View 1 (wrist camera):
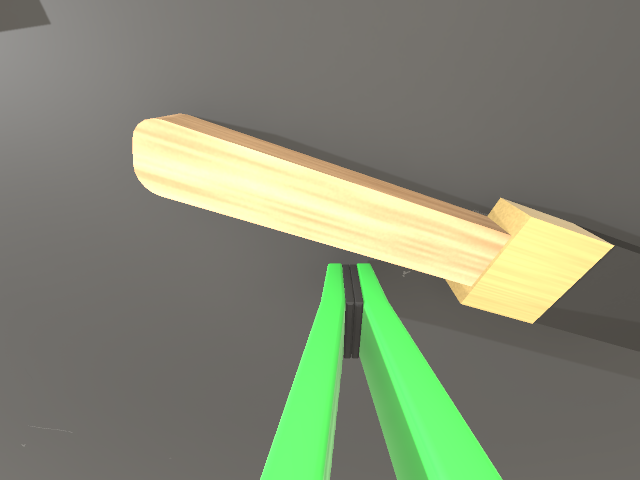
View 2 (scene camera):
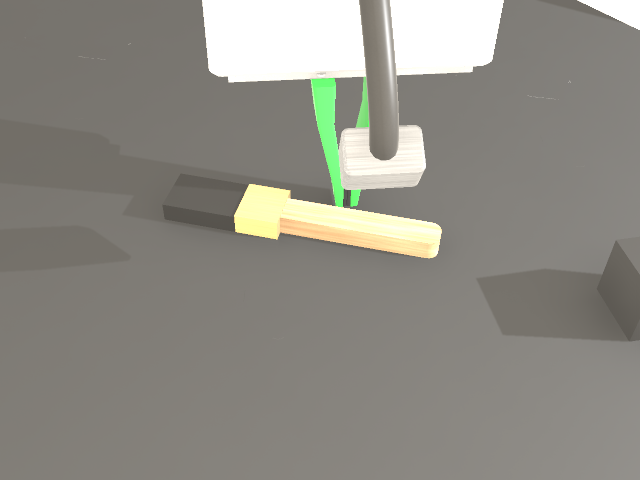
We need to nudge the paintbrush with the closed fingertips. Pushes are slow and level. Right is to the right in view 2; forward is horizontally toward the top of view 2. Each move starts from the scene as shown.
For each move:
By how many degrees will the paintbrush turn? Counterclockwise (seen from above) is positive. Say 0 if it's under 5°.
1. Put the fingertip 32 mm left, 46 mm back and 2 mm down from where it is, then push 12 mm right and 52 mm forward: 26
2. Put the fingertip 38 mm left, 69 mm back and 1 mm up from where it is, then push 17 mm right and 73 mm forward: 25
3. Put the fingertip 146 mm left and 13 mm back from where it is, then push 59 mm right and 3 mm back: 0
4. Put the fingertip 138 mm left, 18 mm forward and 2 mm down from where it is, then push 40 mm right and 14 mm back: 0
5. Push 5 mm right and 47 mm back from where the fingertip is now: -25
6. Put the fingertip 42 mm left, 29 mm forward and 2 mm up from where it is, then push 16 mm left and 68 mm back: 32
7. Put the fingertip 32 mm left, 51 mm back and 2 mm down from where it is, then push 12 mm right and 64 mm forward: 30
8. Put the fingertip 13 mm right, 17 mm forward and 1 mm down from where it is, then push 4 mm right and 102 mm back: -38
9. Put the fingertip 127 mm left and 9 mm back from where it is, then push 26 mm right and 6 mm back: 0
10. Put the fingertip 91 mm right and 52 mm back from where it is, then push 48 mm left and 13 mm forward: 0
